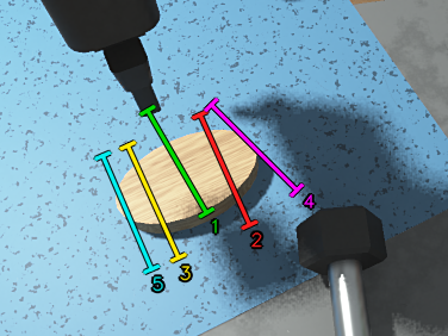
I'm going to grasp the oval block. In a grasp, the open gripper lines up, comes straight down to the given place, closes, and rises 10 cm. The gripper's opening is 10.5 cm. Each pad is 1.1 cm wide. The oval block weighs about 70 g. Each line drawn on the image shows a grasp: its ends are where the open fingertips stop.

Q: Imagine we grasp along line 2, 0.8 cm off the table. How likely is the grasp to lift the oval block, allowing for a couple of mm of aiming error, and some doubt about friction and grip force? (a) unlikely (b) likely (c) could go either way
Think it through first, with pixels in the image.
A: Open fingertips: (200, 114) and (249, 224)
Way in: clear.
The fingers overlap it by 1.2 cm from their tips.
Width at the pads: 5.7 cm
Once gripped, the pads press on it about 15° from head-on.
Weight: about 70 g
Center of mass: (189, 181), 2.8 cm horizontally from the middle of where it's gripped
The pads can hold that.
Answer: b
